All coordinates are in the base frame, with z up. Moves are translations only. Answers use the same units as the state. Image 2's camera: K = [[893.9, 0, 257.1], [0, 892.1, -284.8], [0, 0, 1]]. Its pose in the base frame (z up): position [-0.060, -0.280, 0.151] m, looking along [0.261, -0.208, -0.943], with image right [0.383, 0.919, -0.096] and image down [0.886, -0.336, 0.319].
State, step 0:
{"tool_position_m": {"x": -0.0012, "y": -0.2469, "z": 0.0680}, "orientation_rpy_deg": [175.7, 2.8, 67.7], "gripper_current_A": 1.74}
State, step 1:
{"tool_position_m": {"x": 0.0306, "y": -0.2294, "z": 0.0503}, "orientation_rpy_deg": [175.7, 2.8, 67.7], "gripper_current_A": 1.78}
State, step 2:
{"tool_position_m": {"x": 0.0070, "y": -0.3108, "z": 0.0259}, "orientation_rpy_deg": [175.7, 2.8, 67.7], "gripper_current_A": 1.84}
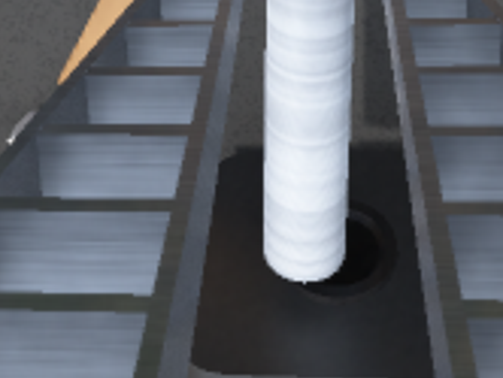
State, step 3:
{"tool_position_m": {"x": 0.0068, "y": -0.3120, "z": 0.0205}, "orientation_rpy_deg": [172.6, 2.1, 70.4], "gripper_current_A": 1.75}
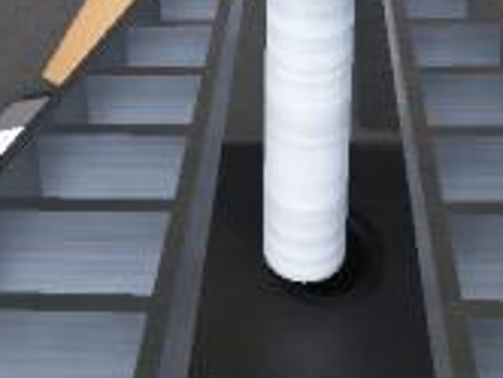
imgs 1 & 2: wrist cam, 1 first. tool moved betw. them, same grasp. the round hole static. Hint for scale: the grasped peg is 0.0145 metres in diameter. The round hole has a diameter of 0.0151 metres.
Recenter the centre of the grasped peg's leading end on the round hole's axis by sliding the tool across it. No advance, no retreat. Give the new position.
{"x": 0.0080, "y": -0.3086, "z": 0.0174}
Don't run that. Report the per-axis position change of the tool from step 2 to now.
{"x": -0.0002, "y": -0.0012, "z": -0.0054}
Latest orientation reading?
[172.6, 2.1, 70.4]
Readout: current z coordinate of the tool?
0.0205
